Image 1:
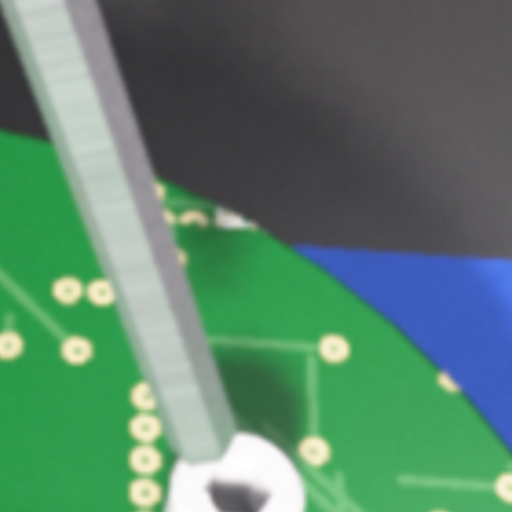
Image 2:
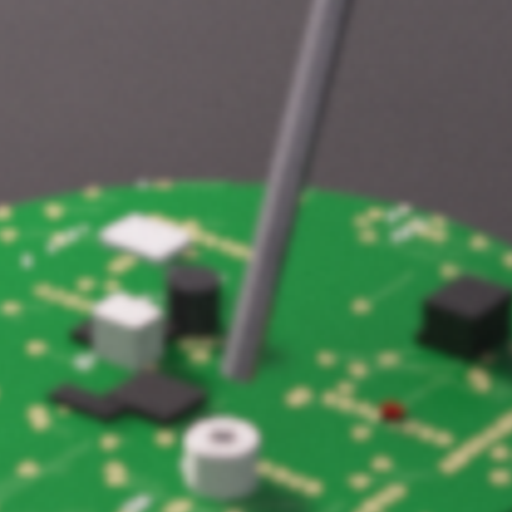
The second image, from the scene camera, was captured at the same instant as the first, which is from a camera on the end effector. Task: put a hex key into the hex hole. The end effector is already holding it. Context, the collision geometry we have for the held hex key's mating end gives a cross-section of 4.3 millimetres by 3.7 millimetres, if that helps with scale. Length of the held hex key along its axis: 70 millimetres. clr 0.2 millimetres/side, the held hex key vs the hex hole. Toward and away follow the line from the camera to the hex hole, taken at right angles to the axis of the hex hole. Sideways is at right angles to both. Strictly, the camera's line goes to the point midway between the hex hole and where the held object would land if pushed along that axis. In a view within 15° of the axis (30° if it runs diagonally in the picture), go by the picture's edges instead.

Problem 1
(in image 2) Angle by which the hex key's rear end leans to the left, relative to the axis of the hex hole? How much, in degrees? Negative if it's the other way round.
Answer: -13
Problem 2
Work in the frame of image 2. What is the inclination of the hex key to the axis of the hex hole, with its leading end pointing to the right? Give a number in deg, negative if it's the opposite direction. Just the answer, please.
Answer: -13
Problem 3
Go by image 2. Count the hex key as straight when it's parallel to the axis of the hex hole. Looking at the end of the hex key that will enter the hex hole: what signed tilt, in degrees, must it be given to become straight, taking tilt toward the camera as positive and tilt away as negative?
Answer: -12°
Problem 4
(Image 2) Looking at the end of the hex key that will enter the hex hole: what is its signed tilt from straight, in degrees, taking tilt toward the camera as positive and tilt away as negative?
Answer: 12°
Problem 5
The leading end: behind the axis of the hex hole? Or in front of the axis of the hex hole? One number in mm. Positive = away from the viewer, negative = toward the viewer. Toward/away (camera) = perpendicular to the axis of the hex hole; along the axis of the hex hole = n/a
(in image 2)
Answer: 3
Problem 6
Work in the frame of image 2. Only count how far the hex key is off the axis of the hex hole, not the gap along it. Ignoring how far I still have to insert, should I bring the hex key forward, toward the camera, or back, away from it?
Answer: I should bring it forward.
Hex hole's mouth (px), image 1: (238, 488)
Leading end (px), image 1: (204, 441)
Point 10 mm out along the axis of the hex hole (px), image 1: (261, 417)
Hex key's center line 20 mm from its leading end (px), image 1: (138, 258)
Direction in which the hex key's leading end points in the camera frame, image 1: [0.31, 0.59, 0.75]
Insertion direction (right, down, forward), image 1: [0.02, 0.54, 0.84]
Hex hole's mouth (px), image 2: (223, 436)
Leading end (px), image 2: (237, 378)
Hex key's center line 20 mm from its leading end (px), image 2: (278, 218)
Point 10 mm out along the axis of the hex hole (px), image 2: (224, 363)
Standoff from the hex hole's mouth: 7 mm
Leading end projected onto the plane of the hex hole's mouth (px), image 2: (237, 426)
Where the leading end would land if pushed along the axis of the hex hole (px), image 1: (191, 487)
